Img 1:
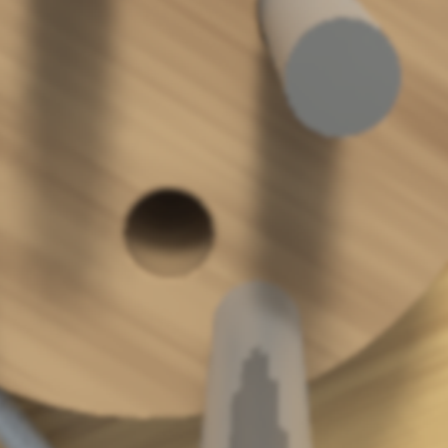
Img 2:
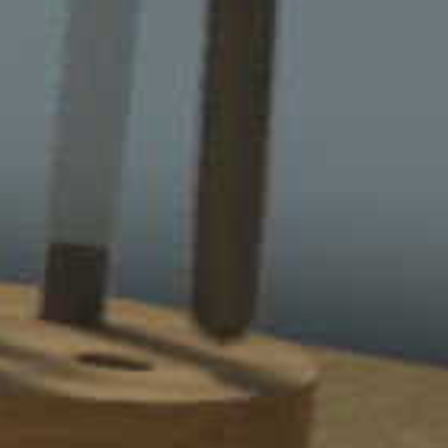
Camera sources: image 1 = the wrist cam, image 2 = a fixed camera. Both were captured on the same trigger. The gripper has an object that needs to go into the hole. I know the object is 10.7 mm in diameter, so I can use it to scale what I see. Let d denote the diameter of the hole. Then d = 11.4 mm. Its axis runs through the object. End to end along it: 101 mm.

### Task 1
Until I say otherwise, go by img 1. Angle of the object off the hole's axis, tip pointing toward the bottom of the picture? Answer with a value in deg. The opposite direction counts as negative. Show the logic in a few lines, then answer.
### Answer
Tip at [256, 315]
50 mm back along its center line: [256, 434]
If it were straight, that would be at [276, 447]
The difference has a component of 12.6 px toward the top of the picture
At about 9.58 px/mm, that's 12.6 / 9.58 = 1.3 mm
Its back end leans asin(1.3 / 50) = 1° that way, so its tip points toward the bottom of the picture
Final answer: +1

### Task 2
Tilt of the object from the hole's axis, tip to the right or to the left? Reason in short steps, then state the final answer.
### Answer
Tip at [256, 315]
50 mm back along its center line: [256, 434]
If it were straight, that would be at [276, 447]
The difference has a component of 20.3 px to the left
At about 10.09 px/mm, that's 20.3 / 10.09 = 2.0 mm
Its back end leans asin(2.0 / 50) = 2° that way, so its tip points to the right
Final answer: Right

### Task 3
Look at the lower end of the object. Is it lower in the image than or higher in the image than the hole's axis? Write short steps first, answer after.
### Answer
Tip at [256, 315], hole at [169, 234]
Gap along the axis ≈ 3.8 mm
Pushed straight in, it lands at [255, 307]
Its miss has a component of 73.6 px toward the bottom of the picture
Scale that way ≈ 7.88 px/mm
Offset = 73.6 / 7.88 = 9.3 mm
Final answer: Lower
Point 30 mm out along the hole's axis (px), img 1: [168, 295]
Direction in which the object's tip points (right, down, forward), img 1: [0.00, -0.37, 0.93]
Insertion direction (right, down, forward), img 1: [-0.04, -0.39, 0.92]
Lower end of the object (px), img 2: [221, 345]
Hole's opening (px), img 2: [115, 361]
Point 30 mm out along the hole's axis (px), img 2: [137, 147]
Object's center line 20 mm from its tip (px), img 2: [230, 201]
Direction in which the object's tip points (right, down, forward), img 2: [-0.04, 0.99, 0.11]
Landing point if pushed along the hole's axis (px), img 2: [218, 372]

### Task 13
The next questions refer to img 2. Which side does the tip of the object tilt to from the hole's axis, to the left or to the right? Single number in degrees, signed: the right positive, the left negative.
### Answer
+3
